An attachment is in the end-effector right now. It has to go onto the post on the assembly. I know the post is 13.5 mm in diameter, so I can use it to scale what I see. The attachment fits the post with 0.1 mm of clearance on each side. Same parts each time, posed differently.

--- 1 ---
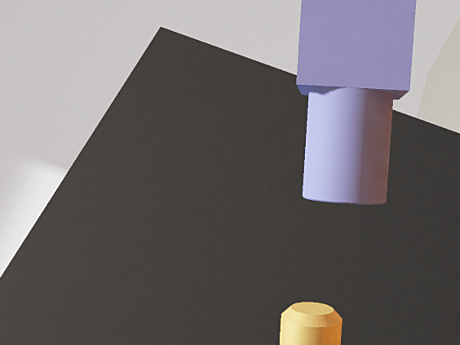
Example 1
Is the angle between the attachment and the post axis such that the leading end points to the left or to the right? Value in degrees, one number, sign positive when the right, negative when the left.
0
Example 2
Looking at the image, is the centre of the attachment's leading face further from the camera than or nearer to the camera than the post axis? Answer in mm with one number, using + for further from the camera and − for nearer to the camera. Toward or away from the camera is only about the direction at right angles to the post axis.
2.9
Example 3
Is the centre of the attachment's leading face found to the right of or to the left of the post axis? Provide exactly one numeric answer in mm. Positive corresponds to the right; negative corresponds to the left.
5.4
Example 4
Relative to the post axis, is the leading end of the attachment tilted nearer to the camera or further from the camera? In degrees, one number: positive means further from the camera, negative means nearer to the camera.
0

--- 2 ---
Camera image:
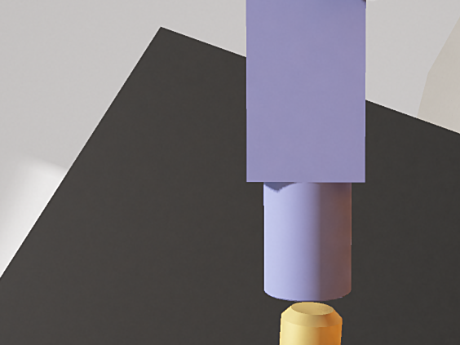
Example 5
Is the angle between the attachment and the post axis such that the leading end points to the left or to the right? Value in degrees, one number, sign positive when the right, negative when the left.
4
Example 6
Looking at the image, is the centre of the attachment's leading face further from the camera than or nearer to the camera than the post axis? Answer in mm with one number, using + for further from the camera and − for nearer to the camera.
-2.7
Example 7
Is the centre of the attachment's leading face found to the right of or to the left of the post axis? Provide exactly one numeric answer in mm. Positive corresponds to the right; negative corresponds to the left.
-1.3
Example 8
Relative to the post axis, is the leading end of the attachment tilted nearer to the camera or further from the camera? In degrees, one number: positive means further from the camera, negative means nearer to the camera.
0

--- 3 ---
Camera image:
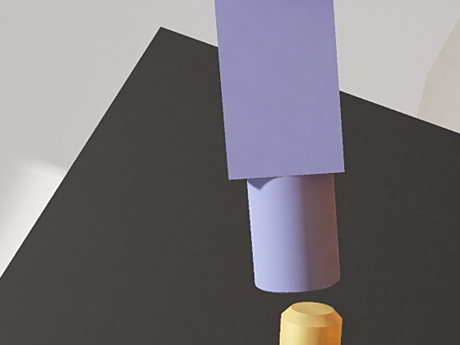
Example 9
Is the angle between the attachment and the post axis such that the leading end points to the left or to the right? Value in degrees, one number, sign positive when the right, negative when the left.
8
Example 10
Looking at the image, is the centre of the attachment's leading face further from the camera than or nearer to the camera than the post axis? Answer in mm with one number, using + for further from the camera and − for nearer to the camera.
-0.8
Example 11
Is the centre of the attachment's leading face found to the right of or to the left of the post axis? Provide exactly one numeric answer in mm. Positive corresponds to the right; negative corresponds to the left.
-3.5
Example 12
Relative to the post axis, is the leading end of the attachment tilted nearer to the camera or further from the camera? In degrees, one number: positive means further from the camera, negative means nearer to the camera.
1

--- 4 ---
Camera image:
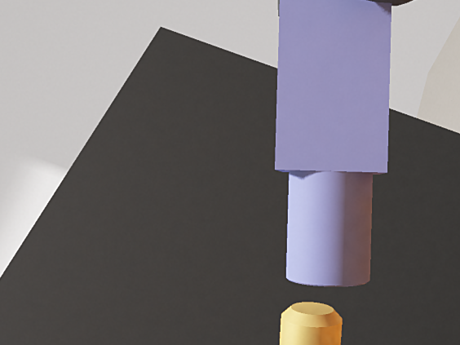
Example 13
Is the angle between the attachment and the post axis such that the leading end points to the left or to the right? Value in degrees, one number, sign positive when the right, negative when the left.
2
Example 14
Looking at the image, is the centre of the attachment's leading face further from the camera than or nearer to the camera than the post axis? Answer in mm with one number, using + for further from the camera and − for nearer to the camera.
1.5
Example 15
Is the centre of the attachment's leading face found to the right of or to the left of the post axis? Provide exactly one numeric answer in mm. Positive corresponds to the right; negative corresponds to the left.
3.0
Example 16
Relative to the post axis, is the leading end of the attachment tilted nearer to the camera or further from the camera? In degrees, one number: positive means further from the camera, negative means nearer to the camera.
-3

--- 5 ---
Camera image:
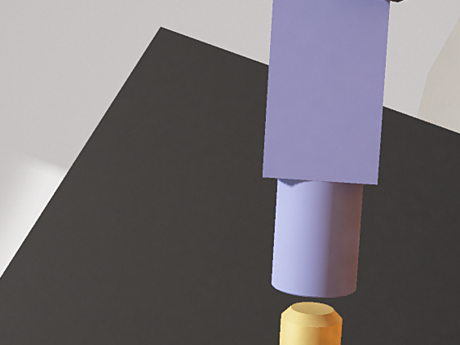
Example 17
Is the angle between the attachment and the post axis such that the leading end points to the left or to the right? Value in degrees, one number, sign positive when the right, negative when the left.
0
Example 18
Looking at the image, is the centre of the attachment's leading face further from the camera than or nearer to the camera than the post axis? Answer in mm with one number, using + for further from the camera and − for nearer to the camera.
0.0
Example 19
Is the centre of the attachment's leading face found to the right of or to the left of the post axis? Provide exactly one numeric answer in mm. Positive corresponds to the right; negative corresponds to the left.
0.0
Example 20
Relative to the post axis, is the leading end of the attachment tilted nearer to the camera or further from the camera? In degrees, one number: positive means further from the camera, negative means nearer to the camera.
0

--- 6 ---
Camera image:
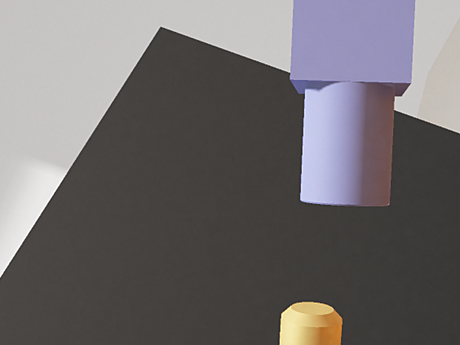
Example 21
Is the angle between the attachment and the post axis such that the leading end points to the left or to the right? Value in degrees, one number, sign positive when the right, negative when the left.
1
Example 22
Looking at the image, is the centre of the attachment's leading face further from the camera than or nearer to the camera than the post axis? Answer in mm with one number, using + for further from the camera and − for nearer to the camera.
-4.6
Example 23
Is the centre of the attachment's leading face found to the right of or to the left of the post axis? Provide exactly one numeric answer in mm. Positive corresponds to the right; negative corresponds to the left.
5.5
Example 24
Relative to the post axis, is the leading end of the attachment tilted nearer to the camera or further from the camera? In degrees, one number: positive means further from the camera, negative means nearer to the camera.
-2

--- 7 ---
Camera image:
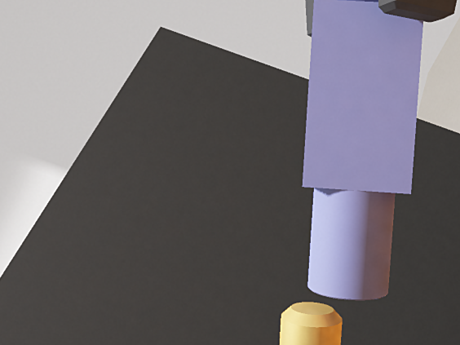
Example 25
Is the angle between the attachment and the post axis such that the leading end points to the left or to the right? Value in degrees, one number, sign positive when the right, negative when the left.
0
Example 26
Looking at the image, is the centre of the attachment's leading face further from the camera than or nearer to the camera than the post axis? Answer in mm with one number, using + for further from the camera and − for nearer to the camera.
7.2
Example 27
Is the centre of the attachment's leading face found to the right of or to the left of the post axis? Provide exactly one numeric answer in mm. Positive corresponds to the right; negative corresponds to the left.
7.7
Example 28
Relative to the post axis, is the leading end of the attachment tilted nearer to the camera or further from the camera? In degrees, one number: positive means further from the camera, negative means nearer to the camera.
0
